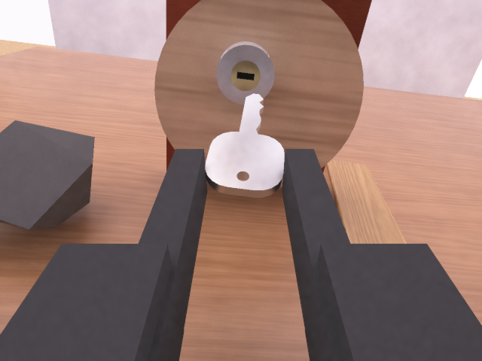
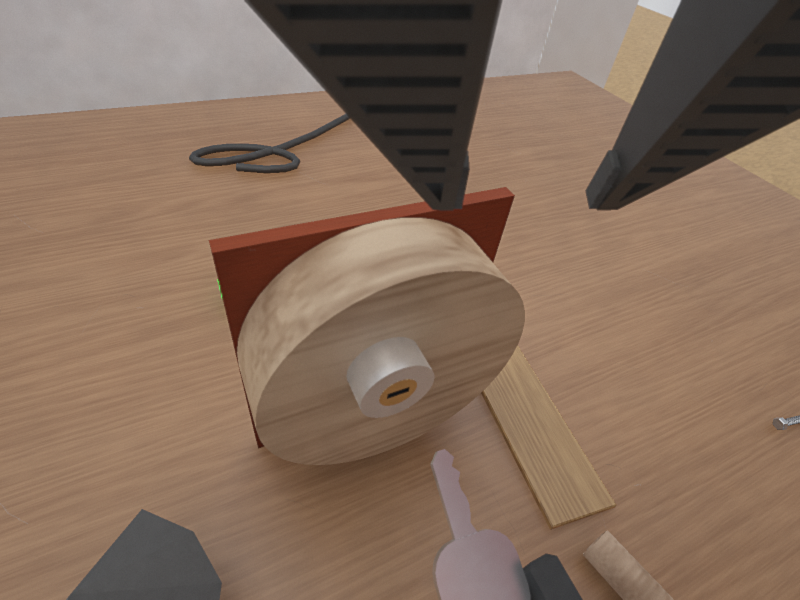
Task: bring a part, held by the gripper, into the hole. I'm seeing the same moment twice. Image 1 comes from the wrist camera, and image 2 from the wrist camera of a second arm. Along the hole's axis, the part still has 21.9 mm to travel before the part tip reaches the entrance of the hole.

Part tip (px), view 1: [256, 96]
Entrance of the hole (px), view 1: [245, 76]
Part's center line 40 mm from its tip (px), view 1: [244, 169]
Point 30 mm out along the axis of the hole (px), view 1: [246, 93]
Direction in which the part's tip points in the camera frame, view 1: [0.12, -0.76, 0.64]
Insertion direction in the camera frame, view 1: [-0.01, -0.50, 0.87]
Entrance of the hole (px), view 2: [398, 392]
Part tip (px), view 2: [440, 450]
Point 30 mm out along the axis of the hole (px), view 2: [441, 475]
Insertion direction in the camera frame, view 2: [-0.42, -0.67, 0.61]
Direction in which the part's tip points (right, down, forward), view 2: [-0.28, -0.89, 0.35]
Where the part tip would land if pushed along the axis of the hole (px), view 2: [409, 393]
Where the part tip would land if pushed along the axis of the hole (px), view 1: [254, 84]
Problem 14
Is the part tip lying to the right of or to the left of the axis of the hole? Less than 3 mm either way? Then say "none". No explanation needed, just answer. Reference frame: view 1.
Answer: Right
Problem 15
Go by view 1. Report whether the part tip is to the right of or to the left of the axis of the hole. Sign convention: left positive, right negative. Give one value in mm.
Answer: -4.1
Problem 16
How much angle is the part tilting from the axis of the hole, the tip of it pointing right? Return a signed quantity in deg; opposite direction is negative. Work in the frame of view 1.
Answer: 7
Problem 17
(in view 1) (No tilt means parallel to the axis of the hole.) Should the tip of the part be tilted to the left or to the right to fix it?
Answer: The tip should be tilted to the left.
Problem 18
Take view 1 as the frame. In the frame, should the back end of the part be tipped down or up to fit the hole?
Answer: up
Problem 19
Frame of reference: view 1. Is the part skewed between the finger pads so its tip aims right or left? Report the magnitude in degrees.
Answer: Right, 7 degrees
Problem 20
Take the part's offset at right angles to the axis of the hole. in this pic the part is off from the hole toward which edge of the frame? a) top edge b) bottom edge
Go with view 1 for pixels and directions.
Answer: b
